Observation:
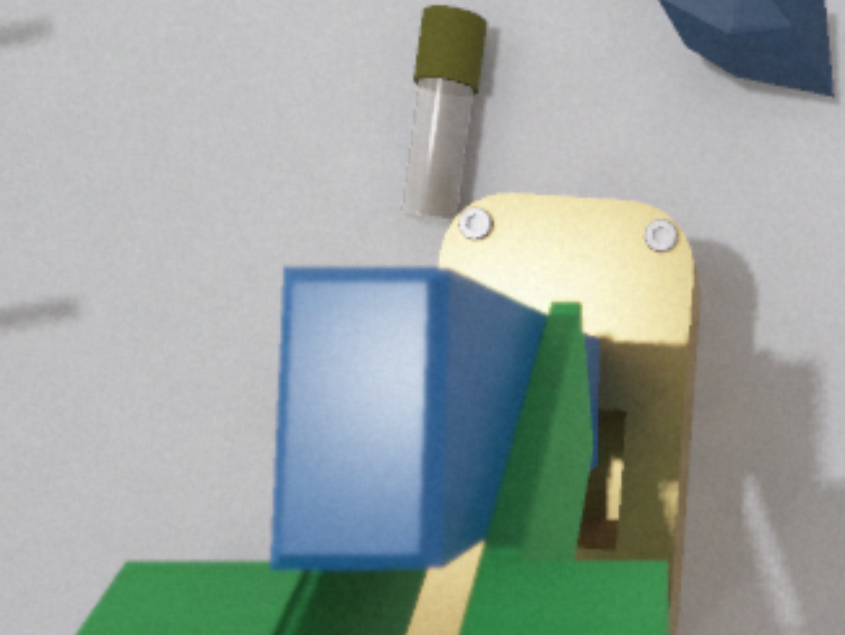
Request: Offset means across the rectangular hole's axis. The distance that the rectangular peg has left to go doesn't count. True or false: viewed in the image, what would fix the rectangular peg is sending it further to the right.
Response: True

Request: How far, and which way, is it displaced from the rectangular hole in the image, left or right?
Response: 3 mm left

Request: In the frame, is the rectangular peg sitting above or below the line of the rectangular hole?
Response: Above

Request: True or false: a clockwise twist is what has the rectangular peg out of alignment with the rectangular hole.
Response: False

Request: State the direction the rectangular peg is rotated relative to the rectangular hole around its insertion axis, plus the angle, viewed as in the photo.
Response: counterclockwise, 4°
